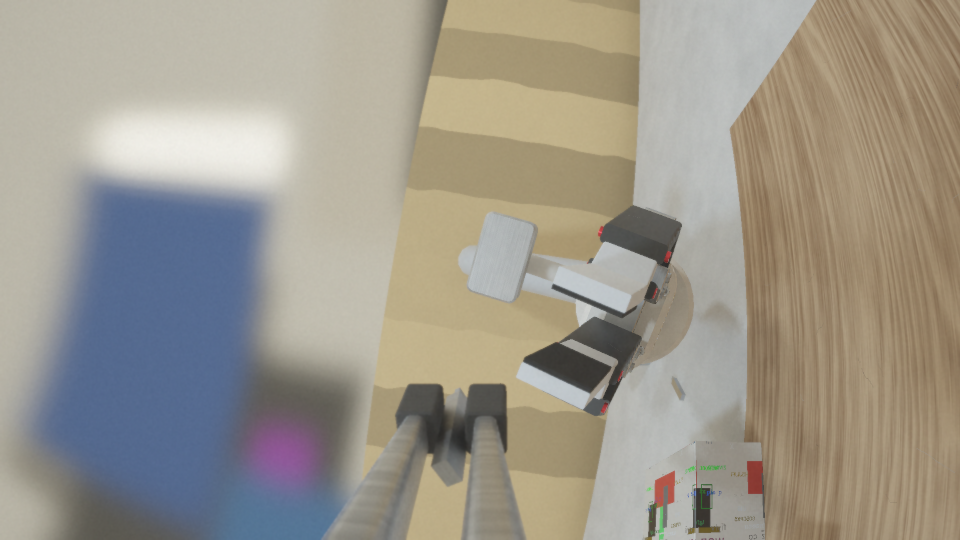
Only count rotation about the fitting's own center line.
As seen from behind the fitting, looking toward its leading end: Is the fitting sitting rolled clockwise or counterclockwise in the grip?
counterclockwise
